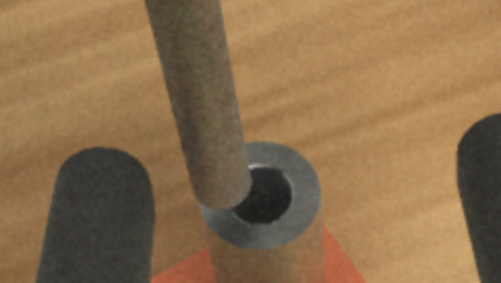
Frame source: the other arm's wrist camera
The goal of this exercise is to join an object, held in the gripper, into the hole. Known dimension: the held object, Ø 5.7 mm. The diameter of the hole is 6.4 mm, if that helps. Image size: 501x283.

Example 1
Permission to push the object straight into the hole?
No. Move the object 3.5 mm to the right and 0.9 mm away from the viewer. Then push it straight in.
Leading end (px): (221, 182)
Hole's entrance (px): (259, 194)
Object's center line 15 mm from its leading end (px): (203, 100)
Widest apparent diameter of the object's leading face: 60 px
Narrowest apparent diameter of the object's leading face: 52 px
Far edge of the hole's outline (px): (255, 166)
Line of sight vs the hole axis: 28°
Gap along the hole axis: 5.1 mm
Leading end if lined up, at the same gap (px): (256, 169)
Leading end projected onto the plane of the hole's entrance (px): (225, 207)
